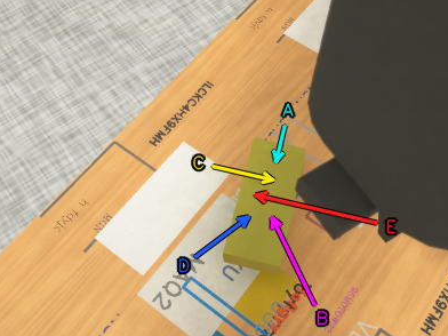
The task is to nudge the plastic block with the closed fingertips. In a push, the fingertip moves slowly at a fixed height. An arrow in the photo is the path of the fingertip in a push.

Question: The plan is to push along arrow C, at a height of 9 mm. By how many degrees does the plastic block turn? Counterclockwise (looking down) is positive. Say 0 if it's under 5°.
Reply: -29
